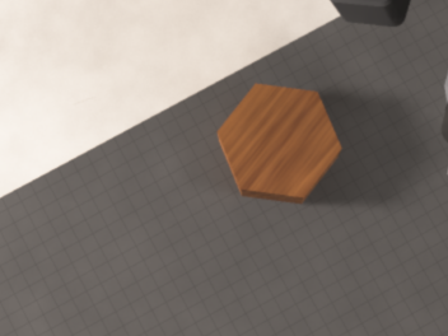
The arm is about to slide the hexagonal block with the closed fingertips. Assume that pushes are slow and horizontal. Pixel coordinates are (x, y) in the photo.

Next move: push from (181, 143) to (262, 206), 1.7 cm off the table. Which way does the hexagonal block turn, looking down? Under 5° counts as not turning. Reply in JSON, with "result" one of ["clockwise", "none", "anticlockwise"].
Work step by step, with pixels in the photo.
In the photo, it goes mostly right.
The center of mass is at (278, 144).
The push's line passes below the center of mass.
Pushing right, below the center of mass, turns it counterclockwise.
Answer: {"result": "anticlockwise"}
